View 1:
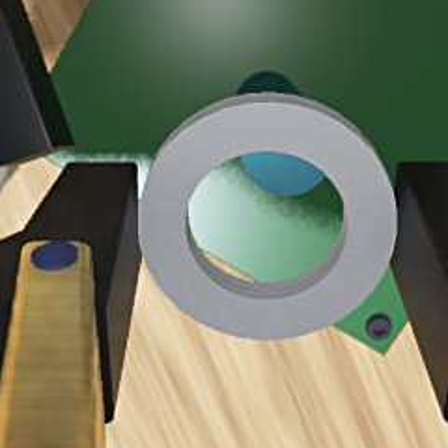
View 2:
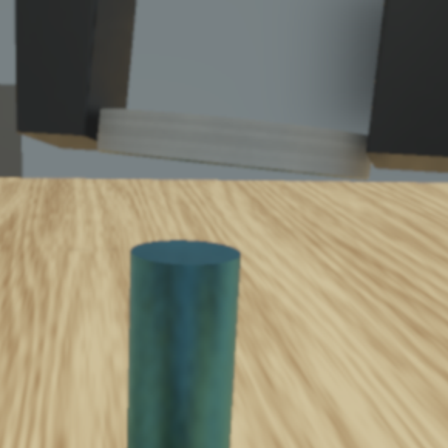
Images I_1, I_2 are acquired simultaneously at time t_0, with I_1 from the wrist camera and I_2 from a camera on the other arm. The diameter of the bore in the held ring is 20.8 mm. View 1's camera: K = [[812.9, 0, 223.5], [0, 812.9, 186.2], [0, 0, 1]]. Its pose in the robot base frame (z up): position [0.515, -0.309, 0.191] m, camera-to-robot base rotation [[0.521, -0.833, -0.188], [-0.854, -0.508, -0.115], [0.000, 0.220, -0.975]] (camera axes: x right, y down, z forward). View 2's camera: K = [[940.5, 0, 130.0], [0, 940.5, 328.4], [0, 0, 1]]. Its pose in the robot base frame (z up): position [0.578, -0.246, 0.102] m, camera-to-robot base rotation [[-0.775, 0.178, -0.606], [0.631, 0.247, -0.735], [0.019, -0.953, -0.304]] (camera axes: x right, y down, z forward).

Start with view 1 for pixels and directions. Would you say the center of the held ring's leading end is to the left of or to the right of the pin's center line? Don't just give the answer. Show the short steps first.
Leading end at x=265, y=212, pin at x=287, y=150
Gap along the axis ≈ 9.7 mm
Pushed straight on, it lands at x=262, y=196
Its miss has a component of 24.1 px left
Scale that way ≈ 6.91 px/mm
Offset = 24.1 / 6.91 = 3.5 mm
Answer: left
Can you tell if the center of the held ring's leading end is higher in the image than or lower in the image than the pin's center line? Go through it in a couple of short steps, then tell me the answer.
Leading end at x=265, y=212, pin at x=287, y=150
Gap along the axis ≈ 9.7 mm
Pushed straight on, it lands at x=262, y=196
Its miss has a component of 45.5 px toward the bottom of the picture
Scale that way ≈ 6.77 px/mm
Offset = 45.5 / 6.77 = 6.7 mm
Answer: lower
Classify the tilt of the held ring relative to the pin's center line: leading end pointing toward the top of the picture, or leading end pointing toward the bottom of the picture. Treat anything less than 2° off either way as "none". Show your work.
Leading end at x=265, y=212
10 mm back along its center line: x=266, y=244
If it were straight, that would be at x=270, y=233
The difference has a component of 11.2 px toward the bottom of the picture
At about 7.87 px/mm, that's 11.2 / 7.87 = 1.4 mm
Its back end leans asin(1.4 / 10) = 8° that way, so its leading end points toward the top of the picture
Answer: up
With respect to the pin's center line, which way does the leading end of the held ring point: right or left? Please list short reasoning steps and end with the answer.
Leading end at x=265, y=212
10 mm back along its center line: x=266, y=244
If it were straight, that would be at x=270, y=233
The difference has a component of 3.2 px left
At about 8.18 px/mm, that's 3.2 / 8.18 = 0.4 mm
Its back end leans asin(0.4 / 10) = 2° that way, so its leading end points right
Answer: right
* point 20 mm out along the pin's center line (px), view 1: x=300, y=180
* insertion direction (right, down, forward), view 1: [0.00, -0.22, 0.98]
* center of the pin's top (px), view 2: x=185, y=251
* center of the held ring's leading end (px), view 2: x=231, y=166
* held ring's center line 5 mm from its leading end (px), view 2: x=236, y=124
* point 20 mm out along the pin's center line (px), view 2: x=192, y=80
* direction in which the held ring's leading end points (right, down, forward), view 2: [-0.10, 0.98, 0.18]
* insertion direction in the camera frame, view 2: [-0.02, 0.95, 0.30]
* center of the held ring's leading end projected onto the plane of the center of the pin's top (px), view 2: x=227, y=243
